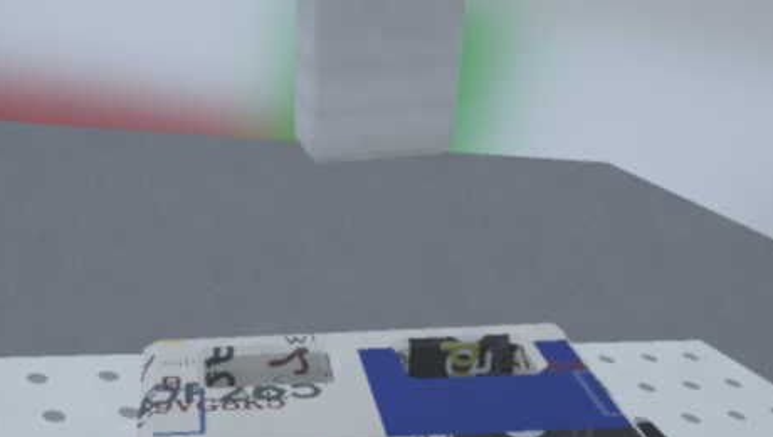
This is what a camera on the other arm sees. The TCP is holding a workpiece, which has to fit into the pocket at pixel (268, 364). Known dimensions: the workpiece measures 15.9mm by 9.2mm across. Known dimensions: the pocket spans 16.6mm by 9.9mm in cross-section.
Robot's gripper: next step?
Swing the workpiece's rear end 4° to the far side, pivoting on its leading end. Twist it 6° clockwise, as seen from its rear end. Move the workpiece 12.0 mm left and 3.2 mm to the far side. Then push it straight in.

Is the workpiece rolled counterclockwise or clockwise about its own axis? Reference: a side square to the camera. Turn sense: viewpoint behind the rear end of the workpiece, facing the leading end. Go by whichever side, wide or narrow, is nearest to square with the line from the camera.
counterclockwise
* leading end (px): (371, 147)
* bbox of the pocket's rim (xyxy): [203, 344, 337, 384]
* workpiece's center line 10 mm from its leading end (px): (376, 54)
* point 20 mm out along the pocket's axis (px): (265, 214)
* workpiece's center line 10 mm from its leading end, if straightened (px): (375, 53)
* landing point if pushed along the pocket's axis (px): (363, 376)
